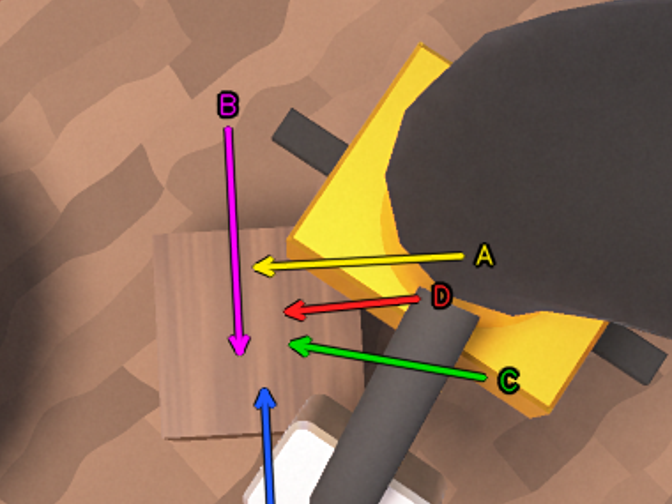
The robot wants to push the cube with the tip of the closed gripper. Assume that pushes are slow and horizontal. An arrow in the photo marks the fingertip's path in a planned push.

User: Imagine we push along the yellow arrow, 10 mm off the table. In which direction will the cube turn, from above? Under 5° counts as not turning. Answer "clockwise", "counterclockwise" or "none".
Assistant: counterclockwise

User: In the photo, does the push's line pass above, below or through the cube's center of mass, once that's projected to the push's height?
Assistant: Above it

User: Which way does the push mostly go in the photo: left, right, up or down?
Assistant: left

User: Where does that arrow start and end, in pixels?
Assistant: From [461, 256] to [256, 267]
